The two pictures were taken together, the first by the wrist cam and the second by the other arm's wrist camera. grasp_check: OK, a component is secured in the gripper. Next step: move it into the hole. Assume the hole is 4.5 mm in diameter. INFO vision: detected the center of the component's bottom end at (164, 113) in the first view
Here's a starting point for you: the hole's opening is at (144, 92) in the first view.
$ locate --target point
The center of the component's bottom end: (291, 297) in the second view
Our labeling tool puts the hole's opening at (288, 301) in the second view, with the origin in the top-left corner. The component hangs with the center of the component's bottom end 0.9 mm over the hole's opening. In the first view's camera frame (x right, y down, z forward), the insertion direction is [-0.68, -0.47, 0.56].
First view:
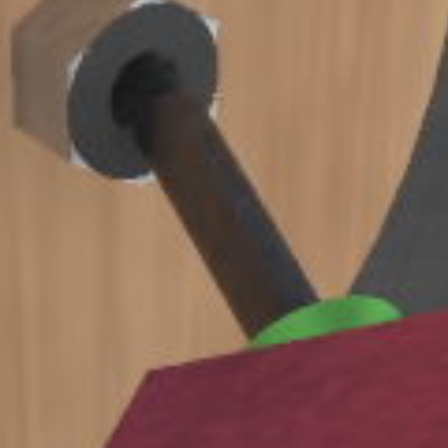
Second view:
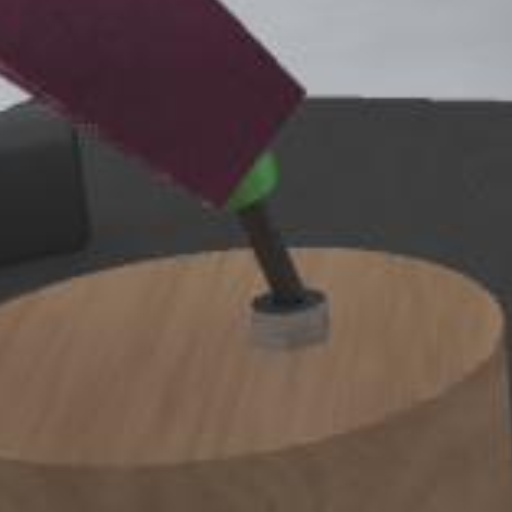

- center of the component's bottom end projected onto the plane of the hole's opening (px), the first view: (153, 107)
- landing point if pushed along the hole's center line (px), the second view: (292, 303)
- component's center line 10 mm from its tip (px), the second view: (263, 236)
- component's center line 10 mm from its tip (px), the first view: (243, 250)
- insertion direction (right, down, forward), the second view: [0.04, 0.95, 0.31]
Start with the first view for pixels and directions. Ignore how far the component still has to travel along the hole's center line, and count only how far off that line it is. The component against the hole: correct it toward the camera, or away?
toward the camera
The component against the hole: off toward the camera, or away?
away
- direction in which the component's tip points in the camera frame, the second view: [0.23, 0.78, 0.58]
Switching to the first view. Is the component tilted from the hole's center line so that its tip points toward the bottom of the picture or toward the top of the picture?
up
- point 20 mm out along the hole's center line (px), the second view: (272, 152)
